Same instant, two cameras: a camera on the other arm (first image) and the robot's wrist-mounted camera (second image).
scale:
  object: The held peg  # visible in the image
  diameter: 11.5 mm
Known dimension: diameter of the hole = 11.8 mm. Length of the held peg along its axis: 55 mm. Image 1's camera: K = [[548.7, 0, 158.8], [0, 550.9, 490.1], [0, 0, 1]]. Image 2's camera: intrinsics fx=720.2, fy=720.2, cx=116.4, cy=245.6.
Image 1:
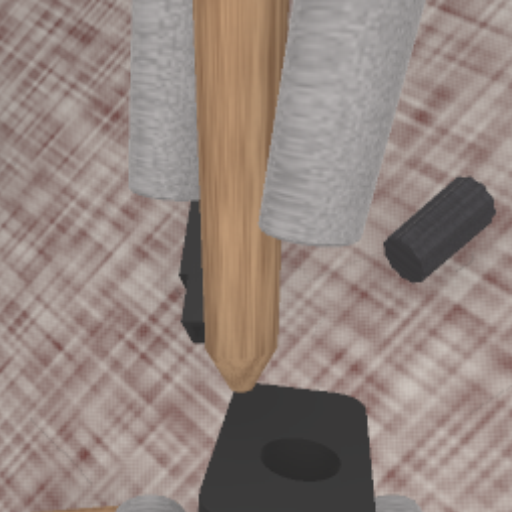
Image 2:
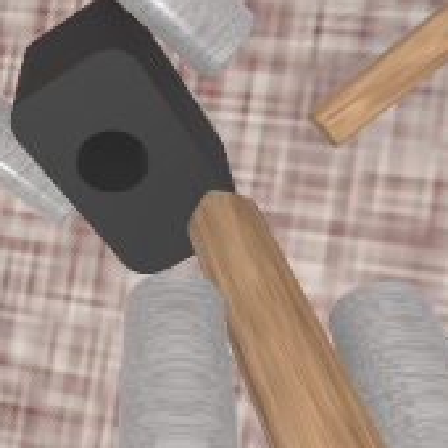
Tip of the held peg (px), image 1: [241, 387]
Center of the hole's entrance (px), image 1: [300, 458]
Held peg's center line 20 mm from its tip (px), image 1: [241, 257]
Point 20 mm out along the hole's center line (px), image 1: [326, 324]
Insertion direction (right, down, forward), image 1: [-0.02, 0.81, 0.59]
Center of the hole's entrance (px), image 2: [112, 162]
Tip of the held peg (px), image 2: [213, 199]
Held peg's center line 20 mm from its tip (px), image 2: [249, 280]
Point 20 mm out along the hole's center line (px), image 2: [113, 239]
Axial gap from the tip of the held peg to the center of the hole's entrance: 3.9 mm
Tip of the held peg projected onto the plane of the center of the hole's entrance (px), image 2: [210, 186]
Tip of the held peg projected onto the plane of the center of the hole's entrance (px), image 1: [239, 409]
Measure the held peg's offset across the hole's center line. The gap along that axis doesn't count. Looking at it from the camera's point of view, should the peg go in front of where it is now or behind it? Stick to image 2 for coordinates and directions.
front
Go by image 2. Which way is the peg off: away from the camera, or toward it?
away
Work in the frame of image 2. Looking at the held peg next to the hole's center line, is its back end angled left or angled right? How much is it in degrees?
Right, 8°
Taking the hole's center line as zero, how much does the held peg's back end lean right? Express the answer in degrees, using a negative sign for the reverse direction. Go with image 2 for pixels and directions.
8
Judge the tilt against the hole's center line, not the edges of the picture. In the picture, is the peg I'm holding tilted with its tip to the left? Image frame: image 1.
No
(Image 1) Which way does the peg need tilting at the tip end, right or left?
Left
